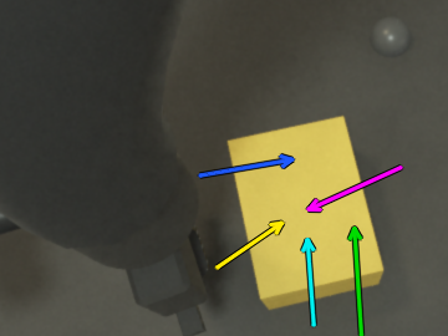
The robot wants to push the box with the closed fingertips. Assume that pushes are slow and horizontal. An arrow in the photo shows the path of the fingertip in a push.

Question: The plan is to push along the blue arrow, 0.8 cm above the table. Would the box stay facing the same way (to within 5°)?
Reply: No
